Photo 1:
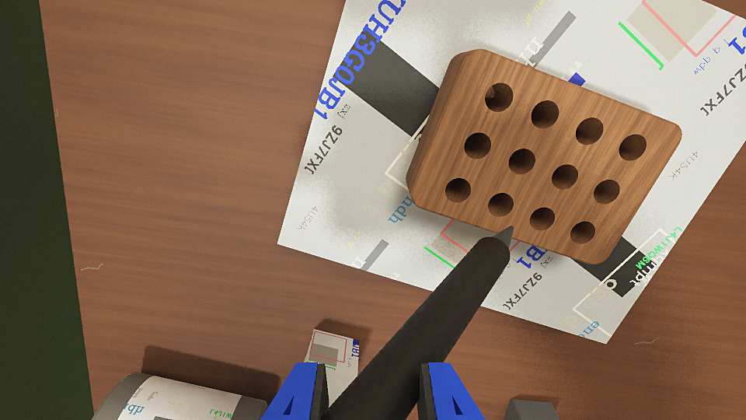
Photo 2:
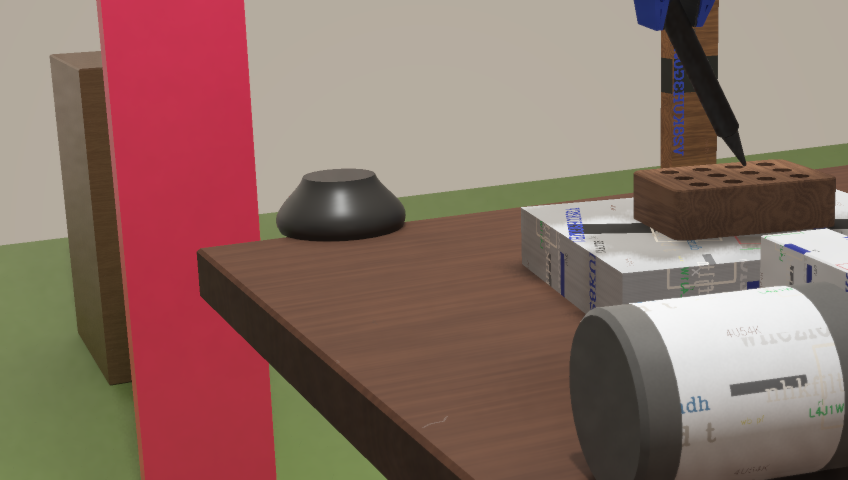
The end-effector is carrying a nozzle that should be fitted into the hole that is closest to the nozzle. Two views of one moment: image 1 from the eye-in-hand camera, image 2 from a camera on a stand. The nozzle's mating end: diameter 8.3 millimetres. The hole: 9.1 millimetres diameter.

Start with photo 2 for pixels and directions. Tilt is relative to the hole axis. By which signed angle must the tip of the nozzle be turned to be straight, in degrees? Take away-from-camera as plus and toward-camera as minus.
-27°
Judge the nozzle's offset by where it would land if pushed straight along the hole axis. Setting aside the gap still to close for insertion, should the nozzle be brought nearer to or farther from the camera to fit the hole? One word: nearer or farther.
farther
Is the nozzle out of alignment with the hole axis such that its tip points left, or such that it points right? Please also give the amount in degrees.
Right, 21°
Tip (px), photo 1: (511, 228)
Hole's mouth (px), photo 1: (500, 205)
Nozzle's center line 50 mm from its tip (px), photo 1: (454, 302)
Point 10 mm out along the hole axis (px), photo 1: (510, 214)
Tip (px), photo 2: (744, 165)
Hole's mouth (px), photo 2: (733, 181)
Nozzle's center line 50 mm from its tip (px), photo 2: (703, 79)
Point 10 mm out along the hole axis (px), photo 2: (733, 159)
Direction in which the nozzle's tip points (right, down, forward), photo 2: [0.48, 0.71, 0.51]
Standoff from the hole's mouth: 8.1 mm
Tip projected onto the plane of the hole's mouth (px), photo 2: (744, 182)
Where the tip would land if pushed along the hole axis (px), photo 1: (503, 219)
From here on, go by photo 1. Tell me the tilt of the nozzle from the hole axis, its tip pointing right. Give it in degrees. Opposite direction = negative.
+34
